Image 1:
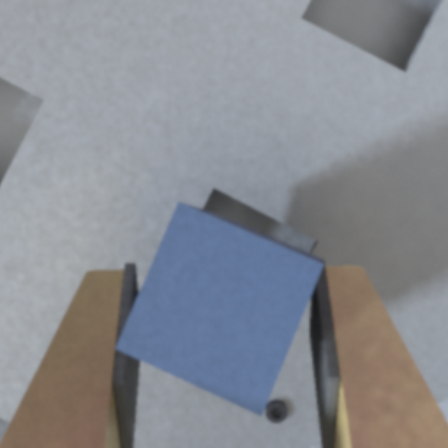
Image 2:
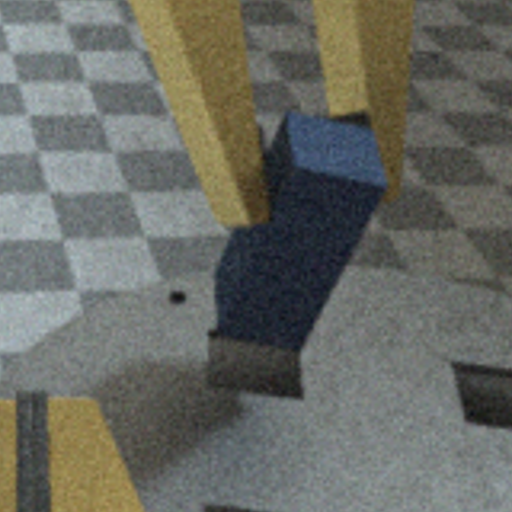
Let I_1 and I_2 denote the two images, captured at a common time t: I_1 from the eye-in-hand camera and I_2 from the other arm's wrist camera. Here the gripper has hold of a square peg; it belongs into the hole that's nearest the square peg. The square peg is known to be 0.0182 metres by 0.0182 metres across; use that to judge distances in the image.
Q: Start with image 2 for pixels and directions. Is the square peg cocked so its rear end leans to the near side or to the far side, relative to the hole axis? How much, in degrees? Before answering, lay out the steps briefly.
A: If it were straight, the square peg would be seen about 54° from end-on
It's seen about 50° from end-on
Its rear end leans 54 - 50 = 4° to the near side, so its tip points to the far side
=> near side, 4°
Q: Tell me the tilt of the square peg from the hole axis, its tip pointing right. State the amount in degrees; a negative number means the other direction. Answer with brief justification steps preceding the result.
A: Tip at [256, 313]
30 mm back along its center line: [306, 208]
If it were straight, that would be at [280, 195]
The difference has a component of 28.2 px right
At about 5.11 px/mm, that's 28.2 / 5.11 = 5.5 mm
Its rear end leans asin(5.5 / 30) = 11° that way, so its tip points left
=> -11
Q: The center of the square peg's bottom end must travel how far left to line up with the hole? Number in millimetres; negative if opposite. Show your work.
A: Tip at [256, 313], hole at [254, 362]
Gap along the axis ≈ 13.3 mm
Pushed straight in, it lands at [246, 361]
Its miss has a component of 8.4 px left
Scale that way ≈ 4.65 px/mm
Offset = 8.4 / 4.65 = 1.8 mm
=> -1.8
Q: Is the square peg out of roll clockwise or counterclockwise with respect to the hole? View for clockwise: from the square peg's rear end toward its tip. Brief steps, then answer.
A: Across its tip, its midline runs from [215, 304] to [296, 321]
Matched to the hole, that would run from [215, 301] to [296, 324]
So it's rolled about 5° counterclockwise
=> counterclockwise
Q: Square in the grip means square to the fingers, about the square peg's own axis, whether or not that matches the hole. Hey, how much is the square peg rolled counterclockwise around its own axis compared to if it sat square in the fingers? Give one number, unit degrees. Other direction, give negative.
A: -24
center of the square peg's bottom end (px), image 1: [249, 288]
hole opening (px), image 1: [238, 266]
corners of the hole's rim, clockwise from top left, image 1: [213, 187], [318, 241], [263, 345], [159, 292]
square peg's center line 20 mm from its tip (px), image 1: [238, 295]
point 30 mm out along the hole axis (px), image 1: [243, 306]
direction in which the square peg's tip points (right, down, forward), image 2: [-0.22, 0.76, 0.61]
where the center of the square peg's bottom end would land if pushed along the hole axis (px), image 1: [247, 272]
